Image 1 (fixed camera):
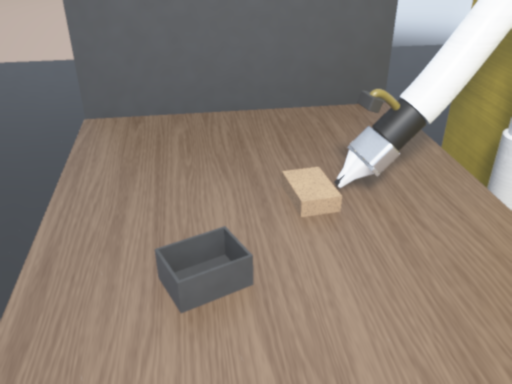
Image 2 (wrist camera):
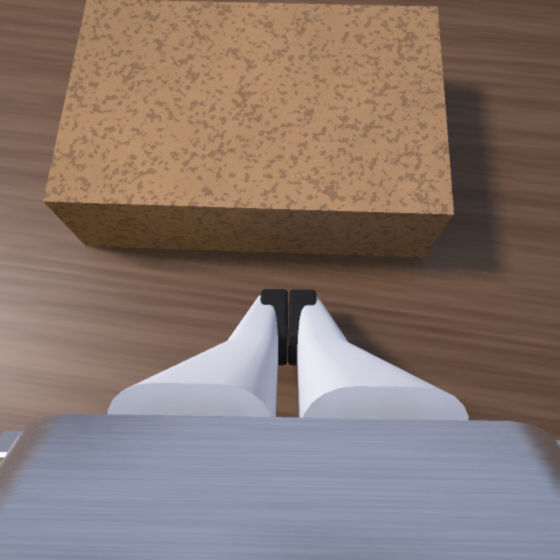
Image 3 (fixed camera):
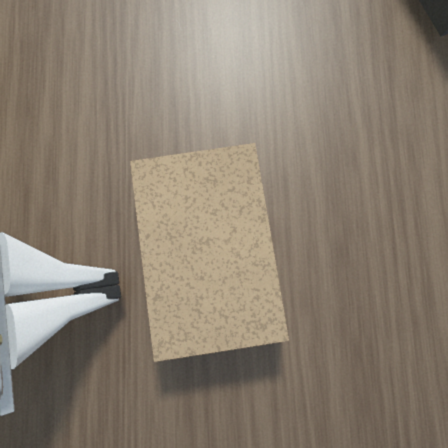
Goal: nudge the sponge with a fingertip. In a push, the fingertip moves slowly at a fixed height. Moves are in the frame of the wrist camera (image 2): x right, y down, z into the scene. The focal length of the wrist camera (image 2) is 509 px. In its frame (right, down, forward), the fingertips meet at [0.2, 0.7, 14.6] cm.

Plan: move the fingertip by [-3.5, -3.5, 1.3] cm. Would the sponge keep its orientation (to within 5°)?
No.

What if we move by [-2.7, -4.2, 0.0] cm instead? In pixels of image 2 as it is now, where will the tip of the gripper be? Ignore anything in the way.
[193, 156]

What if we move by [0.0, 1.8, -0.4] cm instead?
[288, 368]

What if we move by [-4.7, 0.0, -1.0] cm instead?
[112, 305]

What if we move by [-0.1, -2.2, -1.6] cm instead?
[284, 219]
